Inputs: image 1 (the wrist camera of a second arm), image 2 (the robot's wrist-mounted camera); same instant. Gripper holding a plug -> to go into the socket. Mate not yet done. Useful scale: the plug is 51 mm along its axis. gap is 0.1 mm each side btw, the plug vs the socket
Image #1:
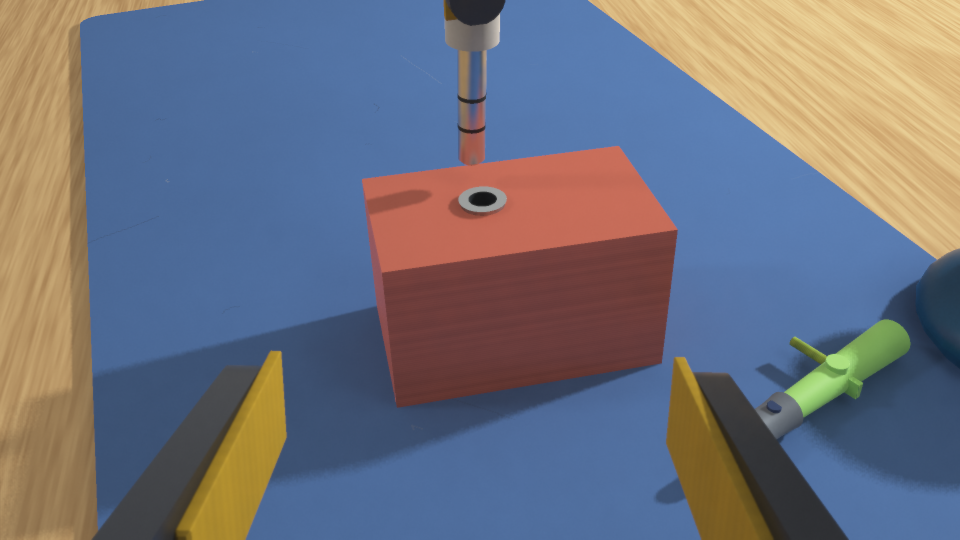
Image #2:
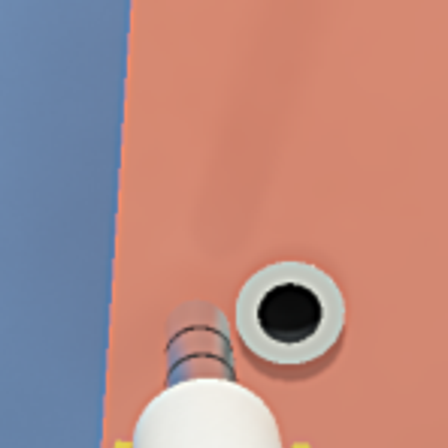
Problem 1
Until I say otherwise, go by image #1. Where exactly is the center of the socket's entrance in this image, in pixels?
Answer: (482, 199)
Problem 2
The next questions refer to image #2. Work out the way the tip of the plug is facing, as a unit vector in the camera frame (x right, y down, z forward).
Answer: [-0.04, -0.31, 0.95]
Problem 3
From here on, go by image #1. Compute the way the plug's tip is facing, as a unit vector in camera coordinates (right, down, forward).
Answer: [-0.01, 0.79, 0.62]
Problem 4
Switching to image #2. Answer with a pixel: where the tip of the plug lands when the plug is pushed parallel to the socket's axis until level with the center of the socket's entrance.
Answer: (197, 310)
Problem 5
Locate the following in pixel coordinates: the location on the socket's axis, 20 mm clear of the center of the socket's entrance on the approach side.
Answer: (299, 388)
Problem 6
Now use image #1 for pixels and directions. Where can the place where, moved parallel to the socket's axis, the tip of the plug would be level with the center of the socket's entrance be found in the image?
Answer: (472, 179)
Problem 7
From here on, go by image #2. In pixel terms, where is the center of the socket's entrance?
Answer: (289, 313)
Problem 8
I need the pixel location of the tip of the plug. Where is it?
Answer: (196, 327)
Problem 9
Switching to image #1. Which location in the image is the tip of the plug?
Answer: (471, 160)
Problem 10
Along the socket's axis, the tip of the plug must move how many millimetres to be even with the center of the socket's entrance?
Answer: 5.0 mm
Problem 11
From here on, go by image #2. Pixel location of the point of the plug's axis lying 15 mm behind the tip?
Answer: (200, 380)
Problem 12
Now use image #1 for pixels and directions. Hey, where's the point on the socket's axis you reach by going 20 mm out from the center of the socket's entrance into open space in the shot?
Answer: (480, 120)
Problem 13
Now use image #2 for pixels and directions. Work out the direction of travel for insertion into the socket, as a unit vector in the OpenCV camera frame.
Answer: [0.00, -0.33, 0.94]
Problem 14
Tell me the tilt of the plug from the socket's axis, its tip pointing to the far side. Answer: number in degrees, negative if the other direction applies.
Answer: +1.4
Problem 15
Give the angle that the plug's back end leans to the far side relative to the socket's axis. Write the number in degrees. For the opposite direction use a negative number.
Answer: -1.4
